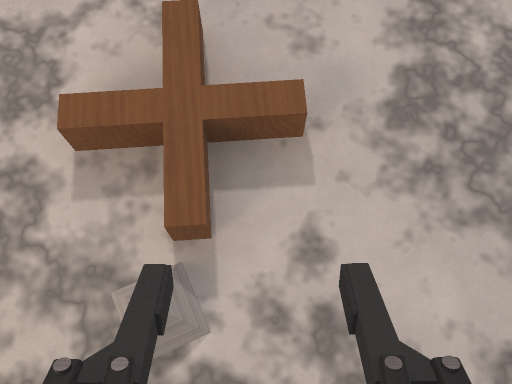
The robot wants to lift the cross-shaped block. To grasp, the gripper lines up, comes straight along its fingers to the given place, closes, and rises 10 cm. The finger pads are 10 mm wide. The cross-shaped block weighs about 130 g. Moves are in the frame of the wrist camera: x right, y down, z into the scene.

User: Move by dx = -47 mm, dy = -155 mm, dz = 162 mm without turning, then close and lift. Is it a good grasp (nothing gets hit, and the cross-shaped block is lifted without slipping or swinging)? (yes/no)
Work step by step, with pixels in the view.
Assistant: Open fingertips: [142, 4] and [228, 3]
Their height above the table: 30 mm
Way in: clear.
The fingers overlap it by 11 mm from their tips.
Width at the pads: 24 mm
Once gripped, the pads press on it head-on.
Weight: about 130 g
Center of mass: [185, 116]
The pads can hold that.
Answer: yes

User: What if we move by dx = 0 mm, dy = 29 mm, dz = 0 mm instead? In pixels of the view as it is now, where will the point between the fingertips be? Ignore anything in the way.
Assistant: [256, 359]

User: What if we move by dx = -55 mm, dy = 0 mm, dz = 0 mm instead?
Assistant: [98, 274]

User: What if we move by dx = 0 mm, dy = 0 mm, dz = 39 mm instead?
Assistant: [256, 259]

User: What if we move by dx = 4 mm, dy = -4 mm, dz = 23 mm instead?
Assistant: [266, 254]

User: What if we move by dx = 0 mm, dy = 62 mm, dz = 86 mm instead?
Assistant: [256, 366]

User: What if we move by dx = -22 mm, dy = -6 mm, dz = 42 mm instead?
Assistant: [204, 245]

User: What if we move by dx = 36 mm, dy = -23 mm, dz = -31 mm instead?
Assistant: [380, 211]
